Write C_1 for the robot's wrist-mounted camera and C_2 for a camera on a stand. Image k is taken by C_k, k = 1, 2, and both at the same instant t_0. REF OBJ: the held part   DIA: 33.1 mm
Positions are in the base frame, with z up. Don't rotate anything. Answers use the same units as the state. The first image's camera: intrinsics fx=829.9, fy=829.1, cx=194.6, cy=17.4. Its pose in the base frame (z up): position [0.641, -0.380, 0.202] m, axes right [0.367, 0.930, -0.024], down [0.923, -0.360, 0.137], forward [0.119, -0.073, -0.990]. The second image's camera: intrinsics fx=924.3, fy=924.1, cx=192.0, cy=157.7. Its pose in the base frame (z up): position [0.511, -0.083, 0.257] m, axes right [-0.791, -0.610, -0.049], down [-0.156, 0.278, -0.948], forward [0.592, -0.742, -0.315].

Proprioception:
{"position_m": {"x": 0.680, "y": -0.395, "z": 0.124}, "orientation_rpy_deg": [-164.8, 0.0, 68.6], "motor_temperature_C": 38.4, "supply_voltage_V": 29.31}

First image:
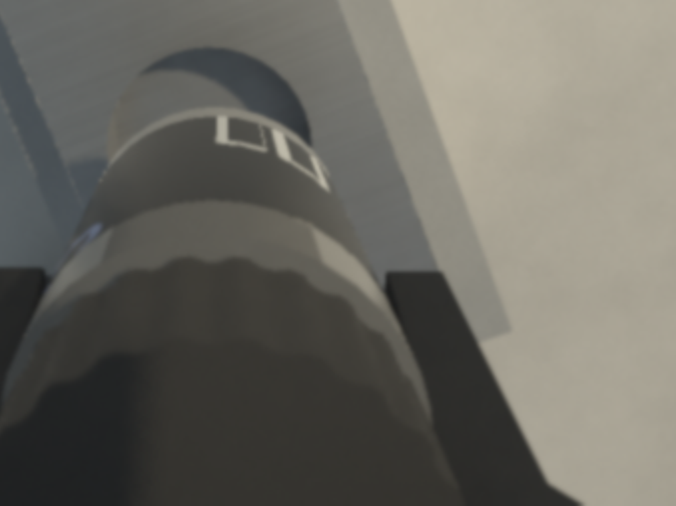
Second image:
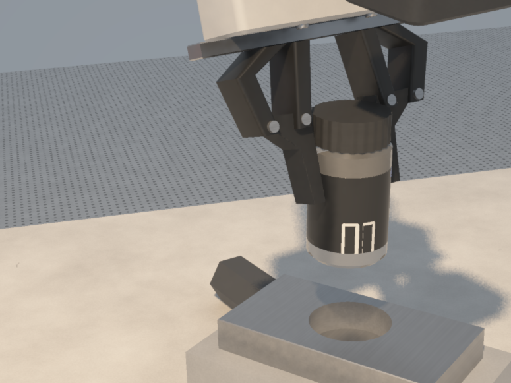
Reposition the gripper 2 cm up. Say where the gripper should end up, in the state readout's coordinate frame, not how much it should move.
{"x": 0.680, "y": -0.395, "z": 0.144}
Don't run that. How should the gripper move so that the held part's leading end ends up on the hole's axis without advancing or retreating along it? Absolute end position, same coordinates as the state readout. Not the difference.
{"x": 0.678, "y": -0.396, "z": 0.124}
